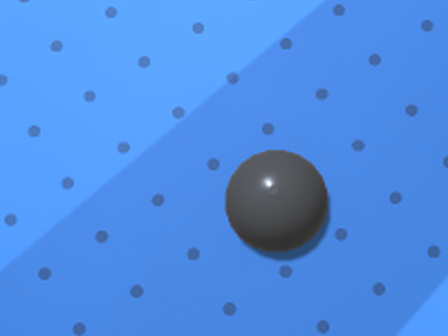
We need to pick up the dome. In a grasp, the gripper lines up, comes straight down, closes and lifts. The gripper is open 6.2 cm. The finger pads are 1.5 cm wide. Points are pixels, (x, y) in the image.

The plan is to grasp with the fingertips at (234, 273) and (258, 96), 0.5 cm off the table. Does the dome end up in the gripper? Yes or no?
Yes
